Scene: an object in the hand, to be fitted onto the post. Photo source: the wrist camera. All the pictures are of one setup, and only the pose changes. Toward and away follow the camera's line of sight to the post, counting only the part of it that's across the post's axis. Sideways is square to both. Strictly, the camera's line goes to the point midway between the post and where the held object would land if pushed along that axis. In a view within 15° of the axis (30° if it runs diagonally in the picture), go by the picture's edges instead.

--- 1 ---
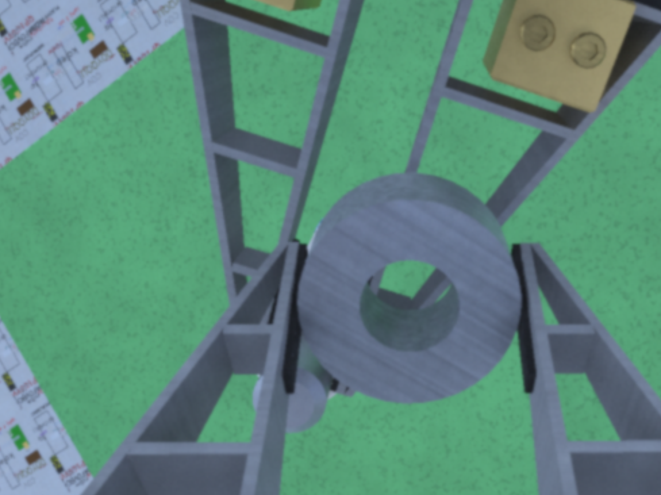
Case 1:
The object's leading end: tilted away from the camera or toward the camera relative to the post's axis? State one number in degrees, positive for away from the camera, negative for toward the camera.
-6

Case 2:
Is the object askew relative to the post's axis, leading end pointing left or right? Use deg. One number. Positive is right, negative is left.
-1

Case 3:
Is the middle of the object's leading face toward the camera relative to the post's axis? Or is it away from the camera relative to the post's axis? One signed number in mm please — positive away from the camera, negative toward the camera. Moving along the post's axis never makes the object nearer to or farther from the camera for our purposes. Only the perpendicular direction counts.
-31.0
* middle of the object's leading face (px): (409,269)
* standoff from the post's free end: 5.4 mm

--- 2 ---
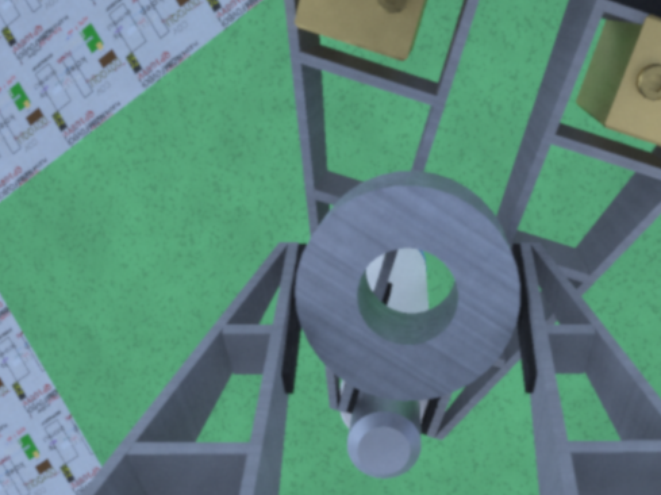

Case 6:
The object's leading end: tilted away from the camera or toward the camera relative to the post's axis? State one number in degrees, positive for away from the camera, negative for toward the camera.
0

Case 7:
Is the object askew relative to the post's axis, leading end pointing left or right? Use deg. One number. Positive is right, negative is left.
2

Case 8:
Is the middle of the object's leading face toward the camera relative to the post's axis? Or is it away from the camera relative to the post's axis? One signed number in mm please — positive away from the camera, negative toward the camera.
-34.0
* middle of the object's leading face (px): (411,270)
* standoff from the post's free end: 1.7 mm

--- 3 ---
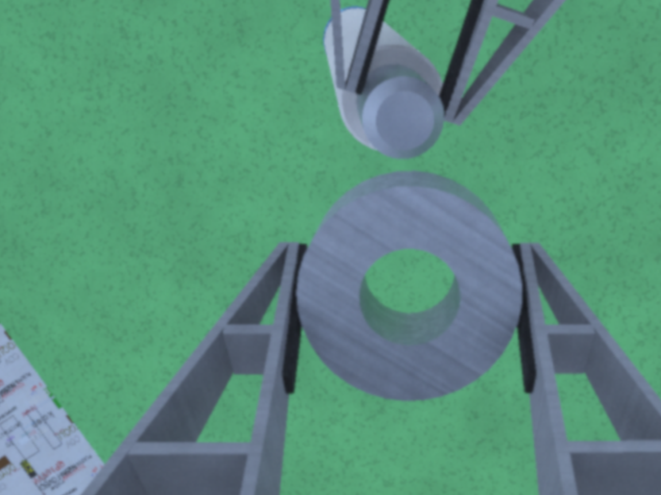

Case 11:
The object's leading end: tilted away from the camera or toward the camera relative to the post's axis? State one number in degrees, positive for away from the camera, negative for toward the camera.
8

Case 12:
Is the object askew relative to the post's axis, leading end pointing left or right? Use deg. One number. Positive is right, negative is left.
4

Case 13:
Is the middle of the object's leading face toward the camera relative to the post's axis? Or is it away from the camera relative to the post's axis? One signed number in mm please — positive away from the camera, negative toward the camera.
21.5
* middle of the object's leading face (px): (409,270)

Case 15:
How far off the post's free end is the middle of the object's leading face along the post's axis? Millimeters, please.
Unclear from nearly end-on: probably 0 to 9 mm. A look from the side would help.

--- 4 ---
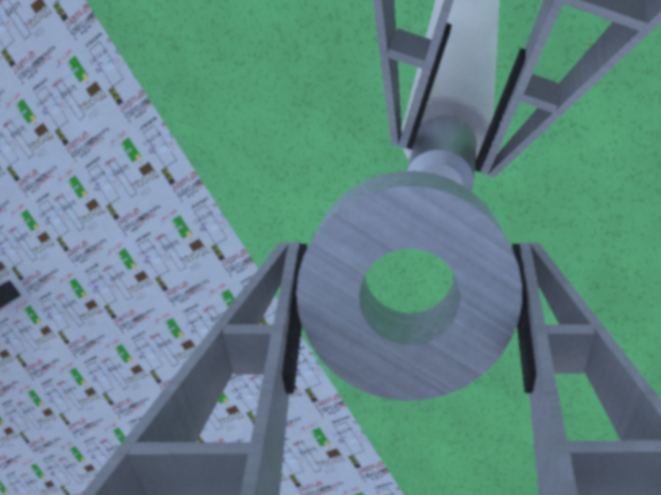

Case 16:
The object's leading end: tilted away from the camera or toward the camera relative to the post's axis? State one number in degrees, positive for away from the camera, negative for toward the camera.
21

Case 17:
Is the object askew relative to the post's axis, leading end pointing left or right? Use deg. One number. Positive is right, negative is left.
-3

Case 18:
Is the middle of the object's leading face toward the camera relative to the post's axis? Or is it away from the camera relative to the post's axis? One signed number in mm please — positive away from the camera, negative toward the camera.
-0.6
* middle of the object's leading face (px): (409,270)
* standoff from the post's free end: 29.7 mm

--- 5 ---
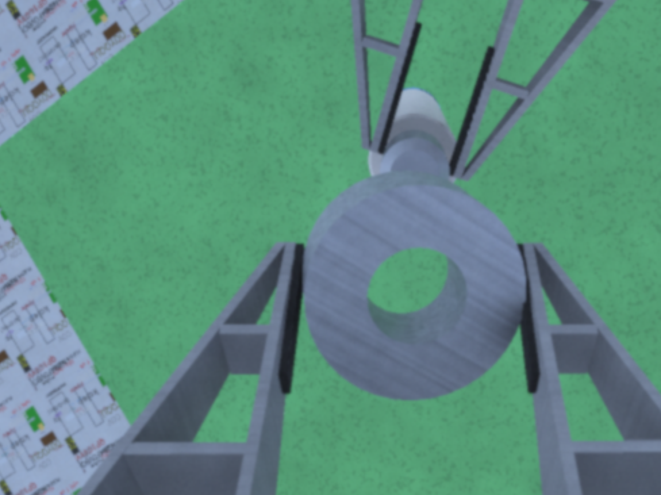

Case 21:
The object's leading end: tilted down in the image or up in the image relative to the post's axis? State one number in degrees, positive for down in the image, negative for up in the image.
0

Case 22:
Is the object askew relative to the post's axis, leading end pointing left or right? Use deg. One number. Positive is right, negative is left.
-8

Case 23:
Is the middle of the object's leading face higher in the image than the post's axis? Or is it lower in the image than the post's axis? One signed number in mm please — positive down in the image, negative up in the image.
12.0
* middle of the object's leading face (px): (403,270)

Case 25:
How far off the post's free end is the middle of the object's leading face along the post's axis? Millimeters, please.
Unclear from nearly end-on: probably 11 to 27 mm. A look from the side would help.
